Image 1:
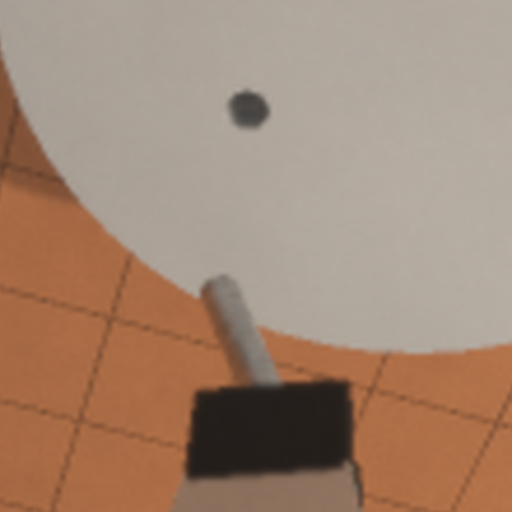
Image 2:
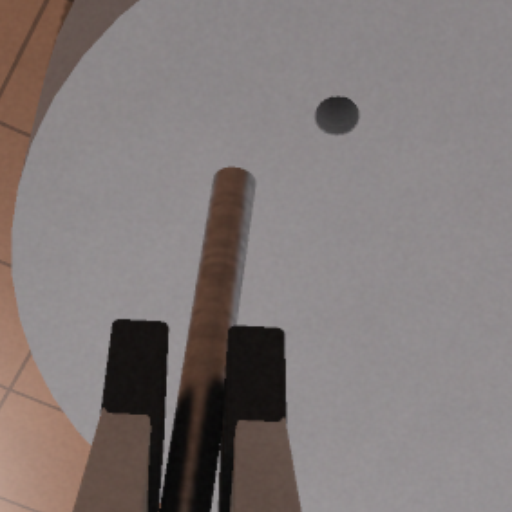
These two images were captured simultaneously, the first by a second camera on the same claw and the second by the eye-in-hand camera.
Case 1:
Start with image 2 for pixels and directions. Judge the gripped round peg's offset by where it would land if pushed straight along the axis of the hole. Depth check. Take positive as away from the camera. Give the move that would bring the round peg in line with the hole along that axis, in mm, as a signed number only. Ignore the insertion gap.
+4
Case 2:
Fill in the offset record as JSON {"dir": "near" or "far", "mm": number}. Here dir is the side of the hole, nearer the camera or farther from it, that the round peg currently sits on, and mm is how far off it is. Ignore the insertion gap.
{"dir": "near", "mm": 4}
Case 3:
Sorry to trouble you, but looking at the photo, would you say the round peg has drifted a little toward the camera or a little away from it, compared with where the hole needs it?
toward
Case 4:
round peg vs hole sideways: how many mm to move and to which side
11 mm, right
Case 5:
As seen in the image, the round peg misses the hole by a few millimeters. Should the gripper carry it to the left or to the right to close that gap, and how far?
To the right, 11 mm
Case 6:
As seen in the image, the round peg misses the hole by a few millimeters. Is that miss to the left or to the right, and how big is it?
To the left, 11 mm
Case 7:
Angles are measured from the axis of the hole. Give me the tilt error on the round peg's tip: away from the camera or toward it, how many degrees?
Toward the camera, 17°
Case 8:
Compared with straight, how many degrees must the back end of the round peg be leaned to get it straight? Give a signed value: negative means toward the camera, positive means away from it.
-17°
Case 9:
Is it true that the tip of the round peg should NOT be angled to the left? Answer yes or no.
no
